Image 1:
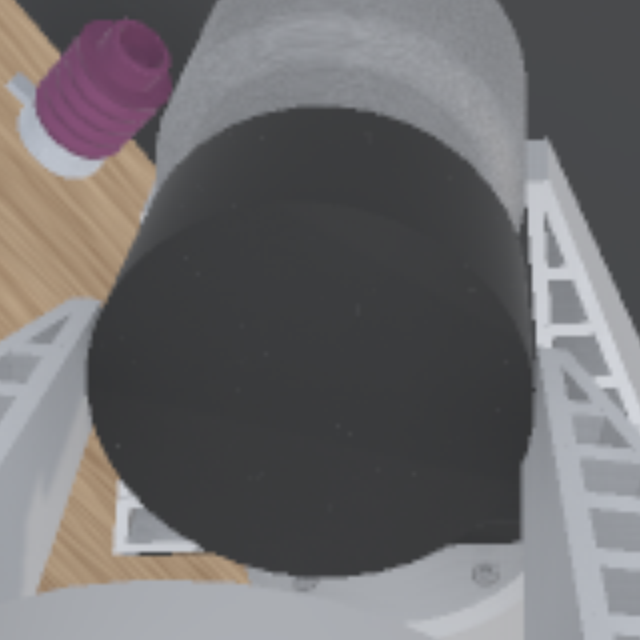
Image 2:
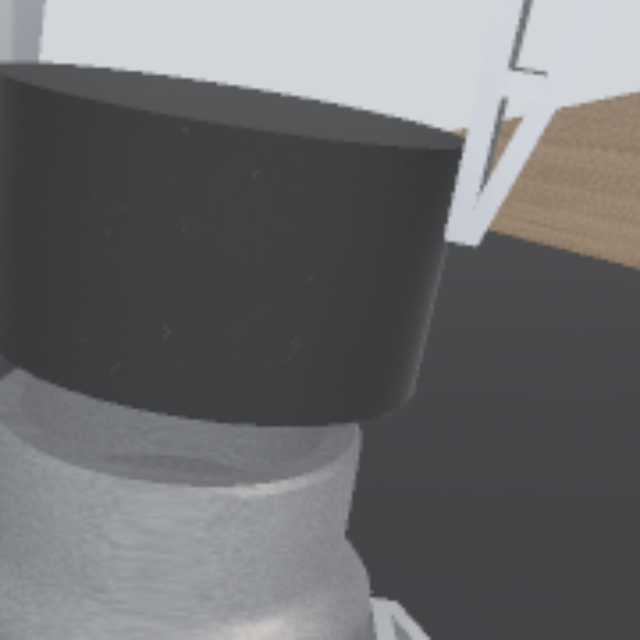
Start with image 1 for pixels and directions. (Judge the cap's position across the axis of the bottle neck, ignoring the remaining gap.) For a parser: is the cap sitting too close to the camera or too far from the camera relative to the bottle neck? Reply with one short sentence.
It is too close to the camera.

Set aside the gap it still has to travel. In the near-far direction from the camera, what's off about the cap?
It's too near the camera.

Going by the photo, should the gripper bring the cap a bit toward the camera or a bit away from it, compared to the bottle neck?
A bit away from the camera, 1.7 mm.

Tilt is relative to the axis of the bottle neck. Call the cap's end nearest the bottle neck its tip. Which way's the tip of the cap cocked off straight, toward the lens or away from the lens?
Away

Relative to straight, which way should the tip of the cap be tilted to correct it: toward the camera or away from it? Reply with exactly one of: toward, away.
toward

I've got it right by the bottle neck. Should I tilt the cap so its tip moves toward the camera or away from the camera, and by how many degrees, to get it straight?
Tip toward the camera, 5°

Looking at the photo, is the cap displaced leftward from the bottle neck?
No
